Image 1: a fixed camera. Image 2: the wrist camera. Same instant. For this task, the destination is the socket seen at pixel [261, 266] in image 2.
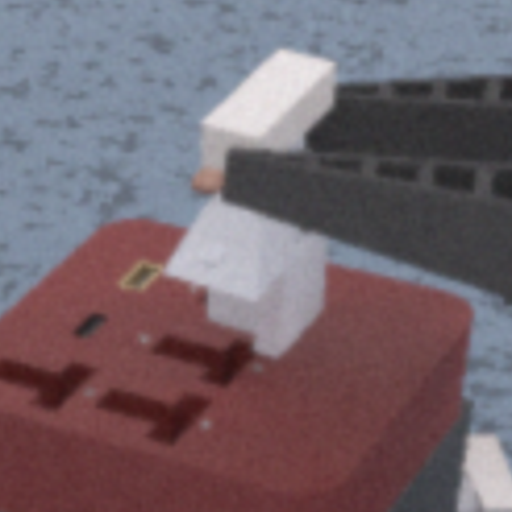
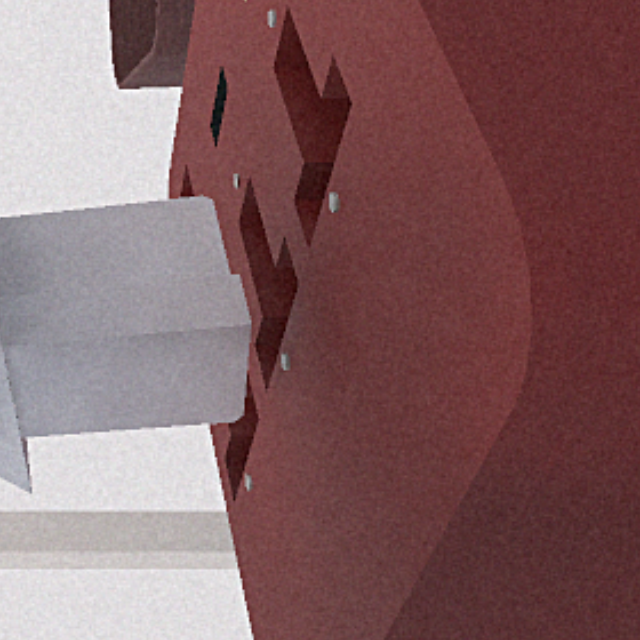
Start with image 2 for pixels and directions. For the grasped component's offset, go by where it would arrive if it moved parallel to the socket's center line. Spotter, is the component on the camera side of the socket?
Yes
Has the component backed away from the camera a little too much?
No
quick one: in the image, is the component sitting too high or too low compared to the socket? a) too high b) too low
b
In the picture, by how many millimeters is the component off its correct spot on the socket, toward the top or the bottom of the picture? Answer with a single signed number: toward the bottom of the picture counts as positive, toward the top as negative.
+2.9 mm
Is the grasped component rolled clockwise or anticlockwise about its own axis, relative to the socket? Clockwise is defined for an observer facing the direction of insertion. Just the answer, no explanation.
Clockwise
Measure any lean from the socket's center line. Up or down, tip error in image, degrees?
Up 4°
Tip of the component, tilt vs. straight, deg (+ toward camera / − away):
5°
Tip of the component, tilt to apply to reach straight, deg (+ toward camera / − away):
-5°
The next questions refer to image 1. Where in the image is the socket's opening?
(200, 354)
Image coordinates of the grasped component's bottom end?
(258, 322)
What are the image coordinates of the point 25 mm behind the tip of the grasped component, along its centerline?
(263, 232)
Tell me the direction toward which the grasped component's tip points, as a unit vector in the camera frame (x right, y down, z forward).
[0.08, 0.77, 0.64]
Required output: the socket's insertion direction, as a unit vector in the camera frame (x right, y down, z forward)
[0.02, 0.83, 0.56]
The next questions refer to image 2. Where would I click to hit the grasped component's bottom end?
(228, 292)
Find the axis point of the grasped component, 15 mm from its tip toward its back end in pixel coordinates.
(95, 304)
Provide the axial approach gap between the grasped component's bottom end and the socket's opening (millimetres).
7.1 mm
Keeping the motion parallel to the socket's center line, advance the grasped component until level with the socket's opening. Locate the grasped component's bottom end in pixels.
(292, 290)
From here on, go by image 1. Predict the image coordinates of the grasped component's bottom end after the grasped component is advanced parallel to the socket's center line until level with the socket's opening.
(256, 349)
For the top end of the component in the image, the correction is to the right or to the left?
right
